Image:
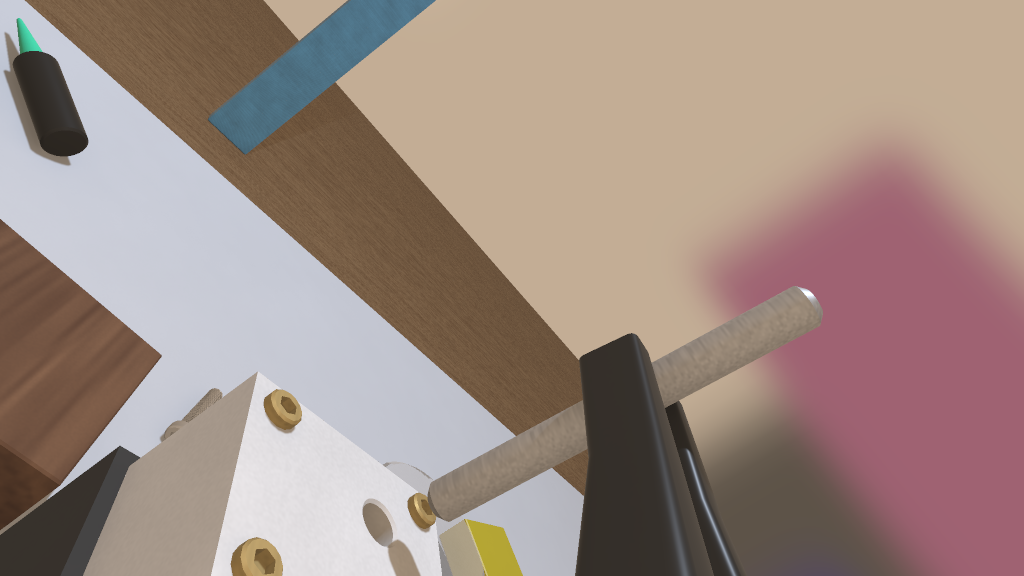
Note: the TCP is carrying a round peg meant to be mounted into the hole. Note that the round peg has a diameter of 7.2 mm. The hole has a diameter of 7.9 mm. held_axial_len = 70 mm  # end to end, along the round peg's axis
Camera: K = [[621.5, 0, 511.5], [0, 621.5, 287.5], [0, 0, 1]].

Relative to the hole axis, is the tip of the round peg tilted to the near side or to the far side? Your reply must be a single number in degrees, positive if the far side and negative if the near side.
-2
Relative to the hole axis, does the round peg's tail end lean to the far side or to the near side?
Far side
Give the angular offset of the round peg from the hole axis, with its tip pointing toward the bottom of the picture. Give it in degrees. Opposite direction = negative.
-5
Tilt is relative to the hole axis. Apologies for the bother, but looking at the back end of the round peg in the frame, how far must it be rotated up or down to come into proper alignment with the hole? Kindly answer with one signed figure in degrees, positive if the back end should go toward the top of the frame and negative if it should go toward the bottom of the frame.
+5°
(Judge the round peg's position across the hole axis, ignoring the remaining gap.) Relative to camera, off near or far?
Far
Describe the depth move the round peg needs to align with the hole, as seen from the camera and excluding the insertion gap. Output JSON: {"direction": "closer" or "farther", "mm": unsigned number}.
{"direction": "closer", "mm": 2.0}
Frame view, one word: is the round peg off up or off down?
down
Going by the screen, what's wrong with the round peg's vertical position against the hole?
It's low
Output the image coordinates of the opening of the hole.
(380, 522)
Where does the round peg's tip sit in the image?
(434, 504)
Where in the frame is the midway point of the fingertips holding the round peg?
(632, 384)
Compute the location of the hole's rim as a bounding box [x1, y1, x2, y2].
[364, 501, 395, 544]
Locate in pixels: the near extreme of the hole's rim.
(369, 529)
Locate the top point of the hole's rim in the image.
(369, 502)
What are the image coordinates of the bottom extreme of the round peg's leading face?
(440, 517)
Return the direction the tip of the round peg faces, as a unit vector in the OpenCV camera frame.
[-0.86, 0.50, 0.13]
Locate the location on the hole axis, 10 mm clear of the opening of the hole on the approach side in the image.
(426, 492)
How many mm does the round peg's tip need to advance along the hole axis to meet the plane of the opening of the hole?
9.2 mm
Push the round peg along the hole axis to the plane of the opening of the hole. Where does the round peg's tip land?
(392, 532)
